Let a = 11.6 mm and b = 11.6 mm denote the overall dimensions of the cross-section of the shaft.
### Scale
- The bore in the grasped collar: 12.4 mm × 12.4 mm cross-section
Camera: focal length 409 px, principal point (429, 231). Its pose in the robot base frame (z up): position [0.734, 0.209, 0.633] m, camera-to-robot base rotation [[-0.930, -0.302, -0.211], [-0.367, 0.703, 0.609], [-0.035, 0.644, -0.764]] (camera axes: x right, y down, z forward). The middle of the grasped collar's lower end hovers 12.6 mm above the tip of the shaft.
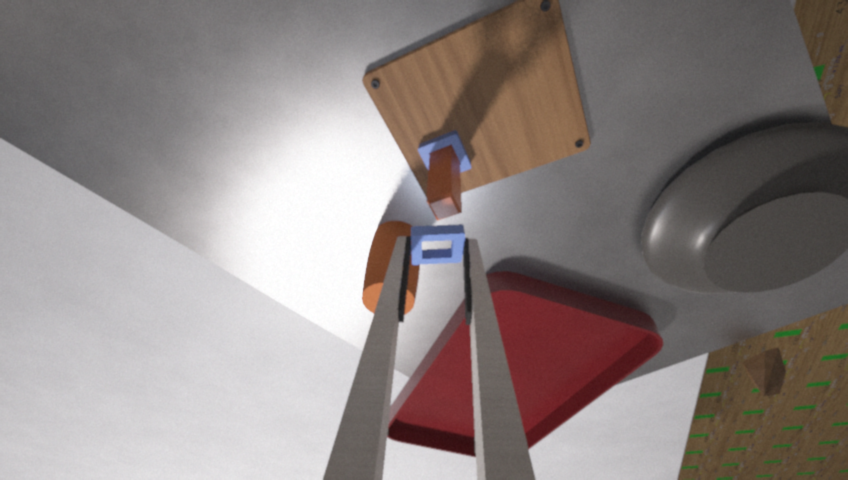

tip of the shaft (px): (444, 208)
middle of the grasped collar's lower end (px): (436, 240)
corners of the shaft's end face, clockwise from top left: (430, 204), (450, 197), (458, 213), (438, 219)
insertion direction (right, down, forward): [0.04, -0.64, 0.76]
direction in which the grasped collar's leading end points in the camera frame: [-0.07, -0.80, 0.60]
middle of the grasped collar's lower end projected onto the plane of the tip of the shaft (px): (437, 220)
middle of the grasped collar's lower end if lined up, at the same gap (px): (444, 227)
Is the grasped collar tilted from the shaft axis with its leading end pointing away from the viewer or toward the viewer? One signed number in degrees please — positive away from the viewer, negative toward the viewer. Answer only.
-13
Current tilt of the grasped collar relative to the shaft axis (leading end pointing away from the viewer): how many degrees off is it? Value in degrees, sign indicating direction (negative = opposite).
-13
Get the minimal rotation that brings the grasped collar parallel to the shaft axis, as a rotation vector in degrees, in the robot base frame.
[10, 10, 0]
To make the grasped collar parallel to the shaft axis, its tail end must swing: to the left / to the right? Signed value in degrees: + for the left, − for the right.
6
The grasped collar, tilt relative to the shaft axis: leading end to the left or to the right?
left
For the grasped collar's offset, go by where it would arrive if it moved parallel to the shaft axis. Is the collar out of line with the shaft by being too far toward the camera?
No
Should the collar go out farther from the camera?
No
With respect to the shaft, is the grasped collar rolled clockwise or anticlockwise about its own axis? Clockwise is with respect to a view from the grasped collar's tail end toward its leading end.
clockwise
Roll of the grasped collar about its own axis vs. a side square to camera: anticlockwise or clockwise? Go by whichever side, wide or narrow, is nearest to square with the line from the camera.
clockwise
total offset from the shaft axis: 7.3 mm
